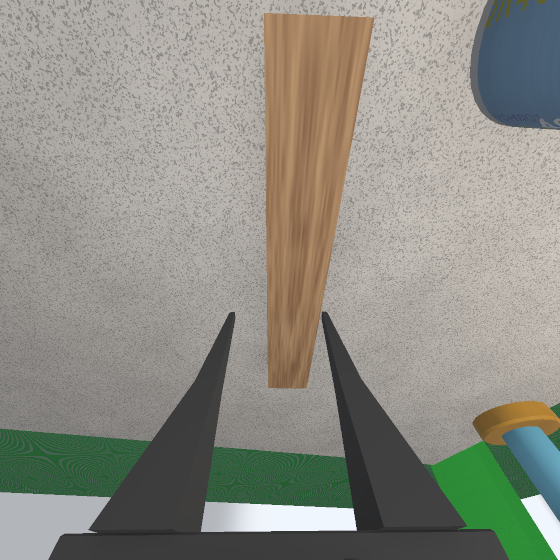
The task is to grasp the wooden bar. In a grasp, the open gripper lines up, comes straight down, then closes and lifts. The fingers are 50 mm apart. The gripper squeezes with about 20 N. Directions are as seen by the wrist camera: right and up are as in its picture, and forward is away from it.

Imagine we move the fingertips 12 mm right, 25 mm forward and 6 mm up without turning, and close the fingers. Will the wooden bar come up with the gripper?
No
